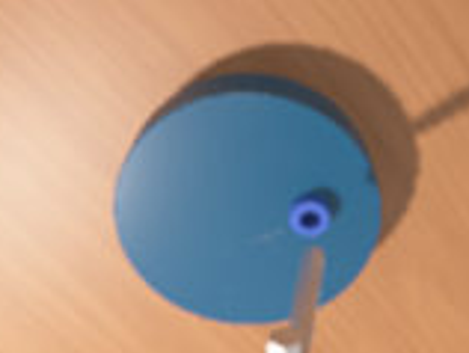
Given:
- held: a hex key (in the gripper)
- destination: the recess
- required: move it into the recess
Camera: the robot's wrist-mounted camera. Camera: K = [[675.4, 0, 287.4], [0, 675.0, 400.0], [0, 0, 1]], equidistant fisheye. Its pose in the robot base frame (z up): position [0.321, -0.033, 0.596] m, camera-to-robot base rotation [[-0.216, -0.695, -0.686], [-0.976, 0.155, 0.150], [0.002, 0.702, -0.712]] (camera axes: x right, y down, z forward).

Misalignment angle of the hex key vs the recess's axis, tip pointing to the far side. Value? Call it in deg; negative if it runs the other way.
1.4
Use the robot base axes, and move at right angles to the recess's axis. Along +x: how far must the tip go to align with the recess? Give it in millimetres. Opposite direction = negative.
0
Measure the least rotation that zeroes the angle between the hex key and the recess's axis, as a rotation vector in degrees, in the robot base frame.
[6, -2, 0]
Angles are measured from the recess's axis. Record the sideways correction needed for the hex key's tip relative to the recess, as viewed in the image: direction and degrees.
Left, 6.7°
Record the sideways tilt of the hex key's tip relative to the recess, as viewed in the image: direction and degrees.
Right, 6.7°
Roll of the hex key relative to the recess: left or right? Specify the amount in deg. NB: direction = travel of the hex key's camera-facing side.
Unclear from this view: somewhere between 1.0° right and 39.0° right. I'd look again from closer, or from another side.
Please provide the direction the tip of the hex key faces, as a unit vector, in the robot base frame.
[-0.04, -0.11, -0.99]
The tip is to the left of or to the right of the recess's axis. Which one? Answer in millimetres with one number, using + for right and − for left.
1
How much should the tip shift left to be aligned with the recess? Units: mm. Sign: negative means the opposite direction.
1
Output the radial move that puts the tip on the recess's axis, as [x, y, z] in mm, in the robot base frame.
[-0.4, 0.6, 0.0]
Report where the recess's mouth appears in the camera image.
(309,220)
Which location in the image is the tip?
(313,255)
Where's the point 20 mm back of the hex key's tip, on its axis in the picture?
(308,289)
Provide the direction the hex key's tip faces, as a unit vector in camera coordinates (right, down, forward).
[0.12, -0.69, 0.72]
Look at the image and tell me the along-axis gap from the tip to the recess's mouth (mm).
24 mm
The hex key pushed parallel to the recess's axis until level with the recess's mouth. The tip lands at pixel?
(311,218)
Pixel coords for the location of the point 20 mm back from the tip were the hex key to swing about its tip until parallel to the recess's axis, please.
(316,291)
